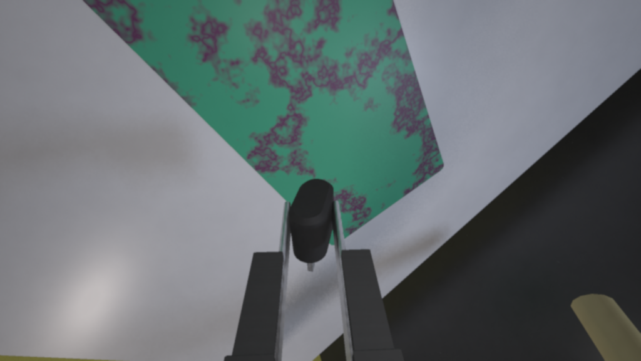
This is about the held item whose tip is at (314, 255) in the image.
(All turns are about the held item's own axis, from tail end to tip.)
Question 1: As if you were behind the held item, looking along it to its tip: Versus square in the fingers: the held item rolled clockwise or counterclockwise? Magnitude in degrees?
15° clockwise
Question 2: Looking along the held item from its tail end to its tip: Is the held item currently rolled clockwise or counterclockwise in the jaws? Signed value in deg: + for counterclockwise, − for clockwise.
-15
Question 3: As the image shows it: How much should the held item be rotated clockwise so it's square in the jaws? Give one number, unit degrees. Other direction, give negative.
-15
